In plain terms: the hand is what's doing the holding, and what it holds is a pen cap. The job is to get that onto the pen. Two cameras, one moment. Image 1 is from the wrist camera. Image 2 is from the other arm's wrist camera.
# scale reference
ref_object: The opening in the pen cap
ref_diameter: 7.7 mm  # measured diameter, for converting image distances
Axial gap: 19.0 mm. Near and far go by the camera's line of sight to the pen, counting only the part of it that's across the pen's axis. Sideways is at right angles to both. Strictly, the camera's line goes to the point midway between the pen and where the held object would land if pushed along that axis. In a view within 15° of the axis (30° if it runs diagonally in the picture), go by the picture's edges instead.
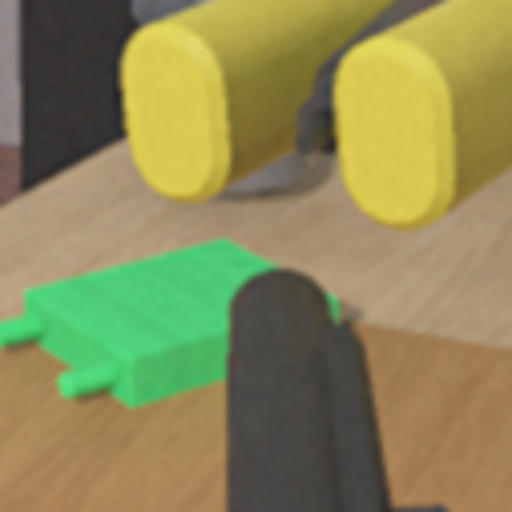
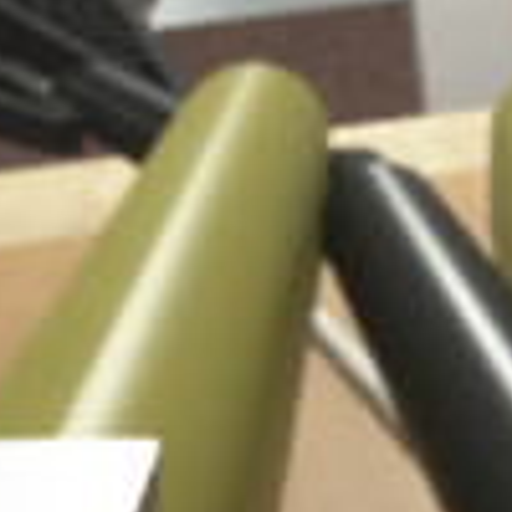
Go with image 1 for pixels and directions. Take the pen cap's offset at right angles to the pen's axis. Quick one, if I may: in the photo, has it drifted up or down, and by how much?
Down, 10 mm
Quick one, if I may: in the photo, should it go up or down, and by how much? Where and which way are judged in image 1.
Up, 10 mm
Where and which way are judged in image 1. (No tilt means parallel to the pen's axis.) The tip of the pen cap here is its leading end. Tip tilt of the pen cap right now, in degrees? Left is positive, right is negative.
+20°
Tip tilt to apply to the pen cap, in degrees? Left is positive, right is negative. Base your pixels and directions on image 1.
-20°
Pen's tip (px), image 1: (304, 145)
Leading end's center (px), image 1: (279, 316)
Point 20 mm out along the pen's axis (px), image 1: (235, 212)
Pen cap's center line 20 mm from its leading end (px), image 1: (286, 414)
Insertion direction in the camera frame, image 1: [0.31, -0.29, 0.91]
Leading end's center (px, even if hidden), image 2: (279, 202)
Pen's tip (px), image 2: (339, 156)
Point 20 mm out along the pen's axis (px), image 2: (306, 102)
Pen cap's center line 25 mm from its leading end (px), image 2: (182, 148)
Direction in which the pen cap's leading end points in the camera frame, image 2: [0.54, 0.10, -0.84]
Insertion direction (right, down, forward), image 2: [0.22, 0.13, -0.97]
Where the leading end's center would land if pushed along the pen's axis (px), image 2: (307, 268)
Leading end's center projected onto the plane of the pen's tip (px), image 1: (340, 243)
